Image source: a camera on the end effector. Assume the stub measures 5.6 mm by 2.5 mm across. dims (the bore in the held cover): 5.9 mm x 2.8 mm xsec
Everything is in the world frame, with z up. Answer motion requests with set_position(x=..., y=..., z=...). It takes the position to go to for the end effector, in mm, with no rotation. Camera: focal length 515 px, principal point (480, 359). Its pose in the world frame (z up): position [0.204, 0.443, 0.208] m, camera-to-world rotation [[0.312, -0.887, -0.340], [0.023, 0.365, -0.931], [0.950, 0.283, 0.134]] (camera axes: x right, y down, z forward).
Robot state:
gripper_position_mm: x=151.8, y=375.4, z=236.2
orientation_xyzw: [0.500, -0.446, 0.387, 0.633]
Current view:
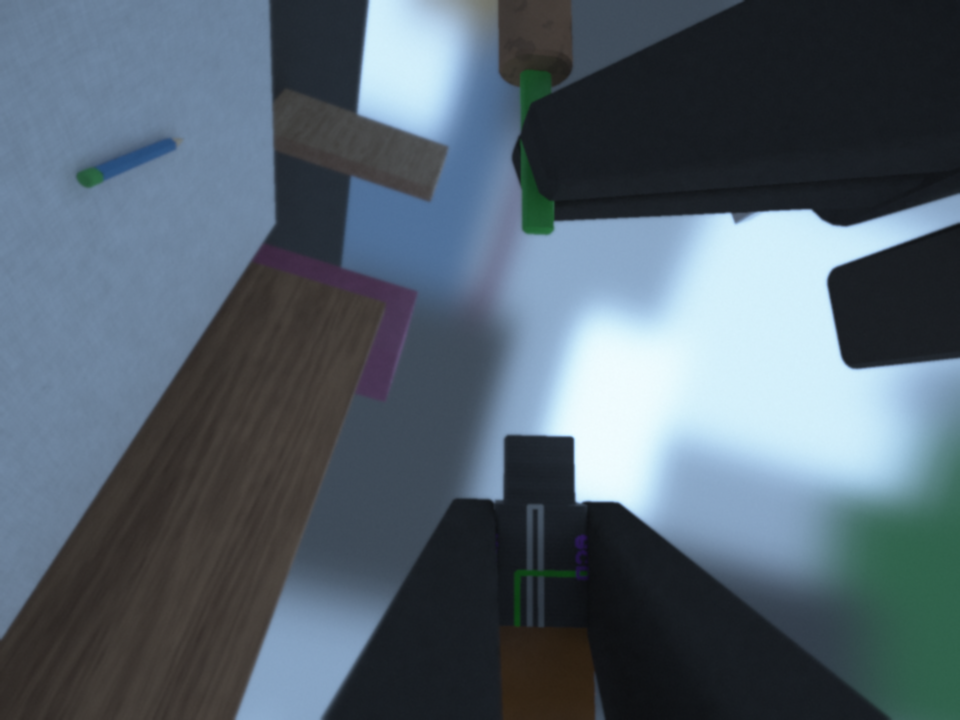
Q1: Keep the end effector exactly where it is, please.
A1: set_position(x=151.8, y=375.4, z=236.2)
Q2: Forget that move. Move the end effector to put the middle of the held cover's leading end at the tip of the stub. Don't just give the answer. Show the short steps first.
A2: Now at x=151.8, y=375.4, z=236.2
Move by x=28.5, y=-16.8, z=-8.3
x: 151.8 + 28.5 = 180.3
y: 375.4 - 16.8 = 358.6
z: 236.2 - 8.3 = 227.9
Answer: set_position(x=180.3, y=358.6, z=227.9)
